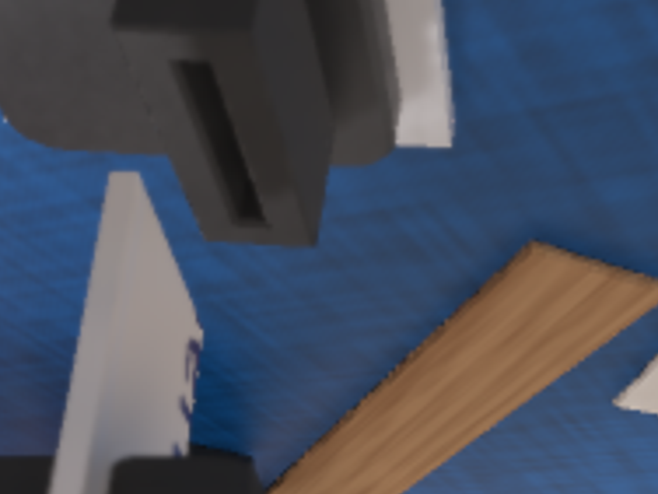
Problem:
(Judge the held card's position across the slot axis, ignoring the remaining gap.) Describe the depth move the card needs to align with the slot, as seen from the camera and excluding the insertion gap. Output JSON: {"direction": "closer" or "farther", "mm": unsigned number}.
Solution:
{"direction": "closer", "mm": 2.6}

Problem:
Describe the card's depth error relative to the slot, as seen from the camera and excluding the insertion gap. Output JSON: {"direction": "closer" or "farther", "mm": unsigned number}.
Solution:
{"direction": "farther", "mm": 2.6}

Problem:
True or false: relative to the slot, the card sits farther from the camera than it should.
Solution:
True

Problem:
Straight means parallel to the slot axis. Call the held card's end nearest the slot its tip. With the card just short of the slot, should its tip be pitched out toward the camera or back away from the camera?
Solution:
Out toward the camera

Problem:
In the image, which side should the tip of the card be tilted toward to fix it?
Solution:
Right

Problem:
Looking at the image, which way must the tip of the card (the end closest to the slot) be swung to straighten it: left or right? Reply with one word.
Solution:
right

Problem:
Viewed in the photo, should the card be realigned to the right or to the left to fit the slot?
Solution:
Right
